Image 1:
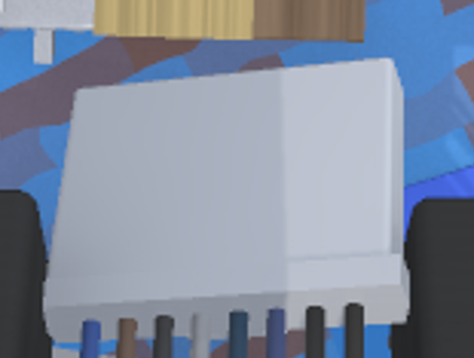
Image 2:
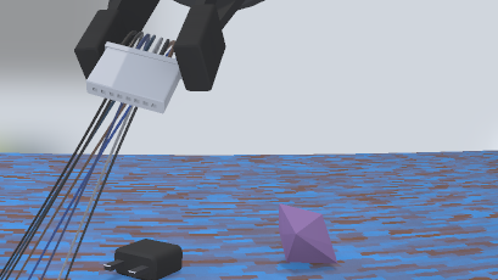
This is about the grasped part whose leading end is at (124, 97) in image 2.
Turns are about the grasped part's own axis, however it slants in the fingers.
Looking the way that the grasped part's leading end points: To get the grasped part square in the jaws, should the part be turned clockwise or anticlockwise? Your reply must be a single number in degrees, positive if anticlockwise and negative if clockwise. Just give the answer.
-17
